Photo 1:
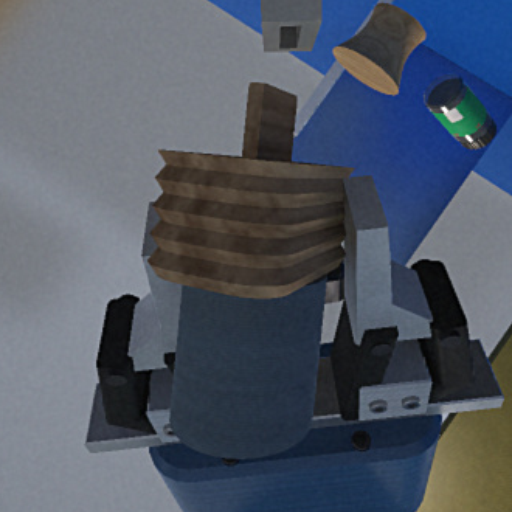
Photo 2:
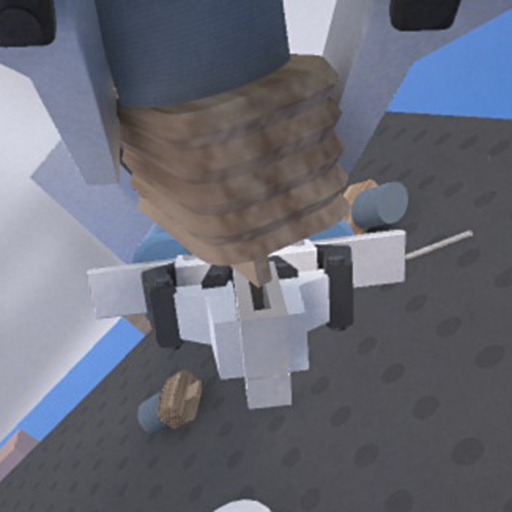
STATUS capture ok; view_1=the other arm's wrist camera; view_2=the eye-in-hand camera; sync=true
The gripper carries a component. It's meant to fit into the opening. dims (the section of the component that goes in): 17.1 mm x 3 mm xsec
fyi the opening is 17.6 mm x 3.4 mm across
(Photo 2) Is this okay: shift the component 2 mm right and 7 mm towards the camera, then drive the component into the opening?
No. That move goes the wrong way. Swing the component's tail end 7° right, pivoting on its leading end. Turn it 23° clockwise, as seen from its tail end. Shift the component 2 mm right and 7 mm away from the camera. Then slide it straight in.
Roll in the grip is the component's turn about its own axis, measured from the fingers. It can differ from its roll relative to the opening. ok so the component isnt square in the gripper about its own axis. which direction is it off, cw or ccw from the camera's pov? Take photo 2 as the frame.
ccw
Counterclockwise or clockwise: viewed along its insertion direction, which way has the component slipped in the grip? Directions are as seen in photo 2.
It has slipped counterclockwise in the grip.
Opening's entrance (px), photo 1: (289, 38)
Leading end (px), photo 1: (275, 89)
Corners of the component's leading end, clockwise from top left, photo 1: (250, 82), (264, 82), (296, 95), (284, 95)
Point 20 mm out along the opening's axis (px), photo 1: (292, 150)
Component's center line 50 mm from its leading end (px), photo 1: (249, 347)
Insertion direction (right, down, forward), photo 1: [-0.02, -1.00, -0.02]
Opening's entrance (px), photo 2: (258, 288)
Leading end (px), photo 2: (244, 269)
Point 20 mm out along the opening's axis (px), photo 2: (251, 196)
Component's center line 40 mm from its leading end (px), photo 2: (191, 36)
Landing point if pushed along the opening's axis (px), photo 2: (248, 305)
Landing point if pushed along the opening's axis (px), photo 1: (274, 46)
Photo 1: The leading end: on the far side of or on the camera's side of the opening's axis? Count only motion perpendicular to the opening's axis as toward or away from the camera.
Far side
